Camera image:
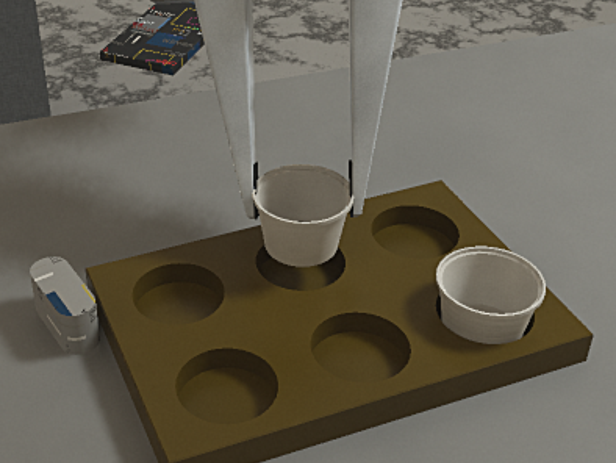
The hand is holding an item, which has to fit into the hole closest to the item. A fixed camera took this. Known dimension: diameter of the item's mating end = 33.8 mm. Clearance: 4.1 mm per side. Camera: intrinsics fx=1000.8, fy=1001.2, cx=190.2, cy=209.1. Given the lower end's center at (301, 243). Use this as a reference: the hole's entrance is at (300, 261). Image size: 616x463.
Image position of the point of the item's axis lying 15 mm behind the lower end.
(302, 217)

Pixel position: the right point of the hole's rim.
(345, 263)

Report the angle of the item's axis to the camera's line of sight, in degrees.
51

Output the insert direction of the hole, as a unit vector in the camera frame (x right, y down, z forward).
[0.03, 0.80, 0.60]

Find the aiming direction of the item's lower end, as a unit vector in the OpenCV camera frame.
[0.03, 0.80, 0.60]

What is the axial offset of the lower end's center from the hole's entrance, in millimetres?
8.1

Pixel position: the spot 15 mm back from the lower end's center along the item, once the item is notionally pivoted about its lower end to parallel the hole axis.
(302, 217)

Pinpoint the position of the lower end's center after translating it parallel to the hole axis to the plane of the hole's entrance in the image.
(300, 256)

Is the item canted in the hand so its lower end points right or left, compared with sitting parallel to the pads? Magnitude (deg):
4 deg left

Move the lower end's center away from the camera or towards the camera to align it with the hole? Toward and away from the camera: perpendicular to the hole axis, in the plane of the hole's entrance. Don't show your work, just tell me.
Towards

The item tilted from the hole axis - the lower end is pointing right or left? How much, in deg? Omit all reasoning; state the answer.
0 deg
